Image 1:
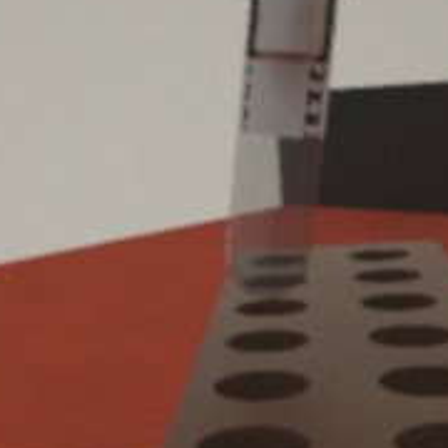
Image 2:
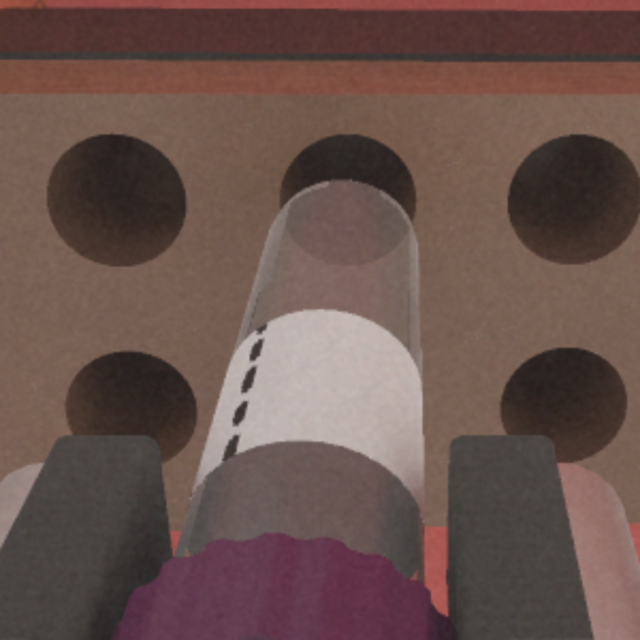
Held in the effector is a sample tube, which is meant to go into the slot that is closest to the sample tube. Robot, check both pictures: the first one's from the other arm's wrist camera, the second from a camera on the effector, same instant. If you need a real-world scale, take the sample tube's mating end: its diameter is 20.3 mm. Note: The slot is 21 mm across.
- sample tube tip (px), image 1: [263, 295]
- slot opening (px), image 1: [266, 340]
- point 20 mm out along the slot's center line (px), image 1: [262, 262]
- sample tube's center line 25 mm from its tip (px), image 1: [273, 196]
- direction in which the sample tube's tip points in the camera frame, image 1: [-0.06, 0.96, 0.26]
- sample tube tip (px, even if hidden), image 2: [346, 223]
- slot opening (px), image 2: [348, 201]
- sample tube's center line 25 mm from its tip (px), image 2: [334, 316]
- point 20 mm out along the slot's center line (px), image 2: [345, 241]
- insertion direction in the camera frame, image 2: [-0.04, -0.26, 0.97]
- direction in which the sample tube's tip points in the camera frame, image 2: [0.00, -0.41, 0.91]
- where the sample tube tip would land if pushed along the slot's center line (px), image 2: [348, 200]
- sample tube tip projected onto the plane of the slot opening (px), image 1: [266, 340]
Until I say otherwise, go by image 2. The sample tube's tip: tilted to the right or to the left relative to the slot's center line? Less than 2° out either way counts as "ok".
ok
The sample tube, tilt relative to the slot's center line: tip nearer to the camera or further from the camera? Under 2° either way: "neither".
nearer
